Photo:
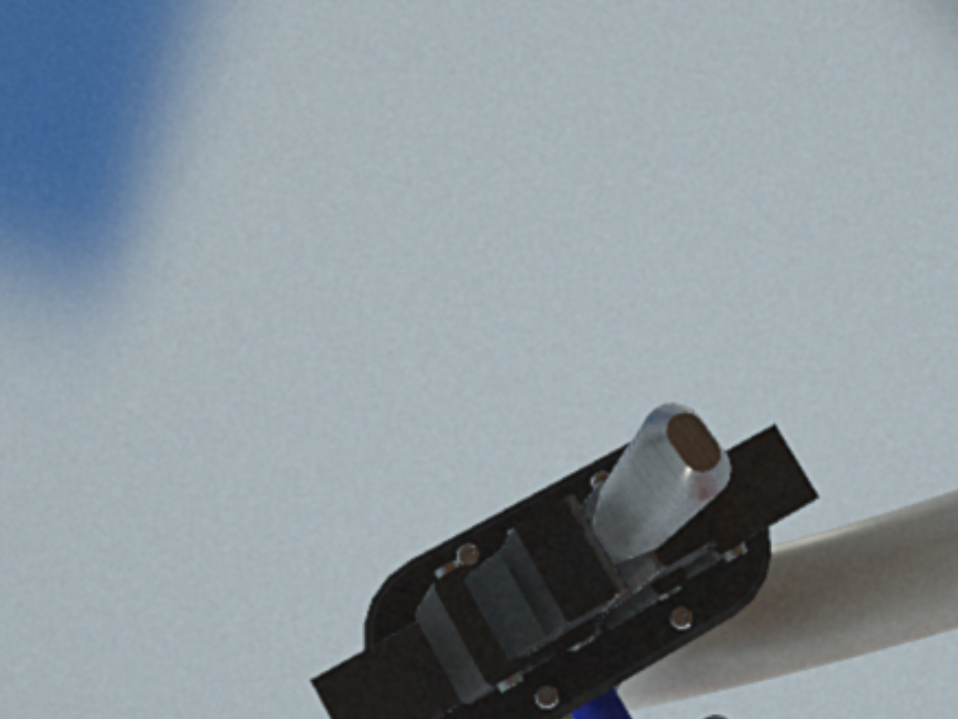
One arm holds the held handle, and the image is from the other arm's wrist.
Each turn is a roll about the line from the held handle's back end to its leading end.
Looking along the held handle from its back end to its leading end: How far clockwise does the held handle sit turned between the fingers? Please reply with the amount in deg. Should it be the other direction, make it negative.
+6

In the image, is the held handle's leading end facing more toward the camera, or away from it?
Toward

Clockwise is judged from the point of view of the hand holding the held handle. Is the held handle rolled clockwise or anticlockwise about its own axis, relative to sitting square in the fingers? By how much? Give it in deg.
6 deg clockwise

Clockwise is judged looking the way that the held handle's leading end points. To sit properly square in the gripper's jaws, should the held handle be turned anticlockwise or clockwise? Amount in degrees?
6 deg anticlockwise
